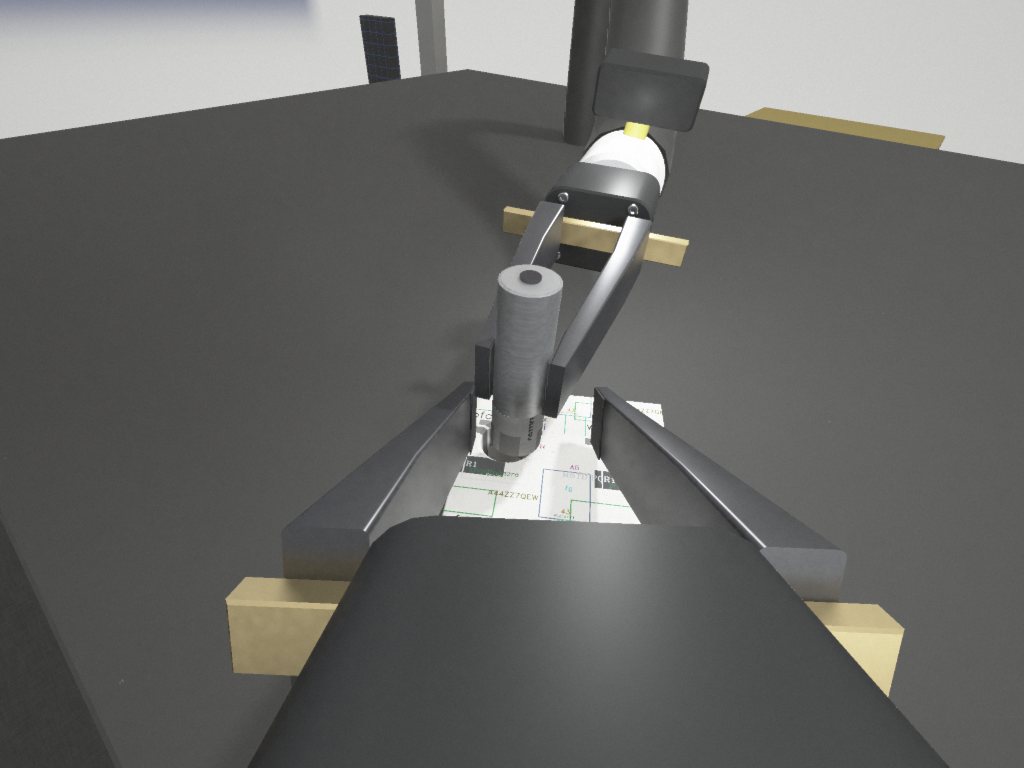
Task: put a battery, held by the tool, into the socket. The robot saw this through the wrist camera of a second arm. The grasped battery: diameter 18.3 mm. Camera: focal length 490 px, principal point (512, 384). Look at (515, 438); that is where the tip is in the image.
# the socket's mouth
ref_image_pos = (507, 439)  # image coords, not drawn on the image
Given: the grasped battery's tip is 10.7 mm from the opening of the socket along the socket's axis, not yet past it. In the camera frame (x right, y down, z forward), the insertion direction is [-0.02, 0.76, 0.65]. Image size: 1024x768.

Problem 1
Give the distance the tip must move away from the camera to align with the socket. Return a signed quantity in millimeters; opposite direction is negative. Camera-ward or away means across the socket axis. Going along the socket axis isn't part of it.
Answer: 9
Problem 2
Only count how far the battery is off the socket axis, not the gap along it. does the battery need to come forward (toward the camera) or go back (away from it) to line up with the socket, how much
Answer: back, 9 mm
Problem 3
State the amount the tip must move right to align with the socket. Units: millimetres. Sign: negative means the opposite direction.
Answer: -3
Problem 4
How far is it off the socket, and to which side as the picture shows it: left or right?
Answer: 3 mm to the right
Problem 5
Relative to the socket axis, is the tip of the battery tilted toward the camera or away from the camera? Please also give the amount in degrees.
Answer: 1 degree away
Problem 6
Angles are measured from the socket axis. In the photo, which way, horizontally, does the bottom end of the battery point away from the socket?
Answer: Left
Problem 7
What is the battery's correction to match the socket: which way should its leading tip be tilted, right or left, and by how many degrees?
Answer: Right, 2 degrees
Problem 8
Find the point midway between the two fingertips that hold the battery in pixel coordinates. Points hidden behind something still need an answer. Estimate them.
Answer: (517, 382)
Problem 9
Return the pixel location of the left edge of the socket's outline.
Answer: (480, 439)
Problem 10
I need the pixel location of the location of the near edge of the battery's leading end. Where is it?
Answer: (515, 457)
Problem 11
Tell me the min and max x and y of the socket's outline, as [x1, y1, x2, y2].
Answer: [480, 420, 534, 460]
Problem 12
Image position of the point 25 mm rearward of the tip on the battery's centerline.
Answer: (520, 386)
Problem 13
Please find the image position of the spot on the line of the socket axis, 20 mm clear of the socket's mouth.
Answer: (508, 402)
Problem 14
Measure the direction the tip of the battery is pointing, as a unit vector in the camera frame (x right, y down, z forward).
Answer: [-0.06, 0.75, 0.66]
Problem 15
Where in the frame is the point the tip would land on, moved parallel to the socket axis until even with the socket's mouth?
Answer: (514, 457)
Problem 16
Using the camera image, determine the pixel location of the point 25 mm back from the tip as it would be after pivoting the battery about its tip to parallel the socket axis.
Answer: (517, 386)
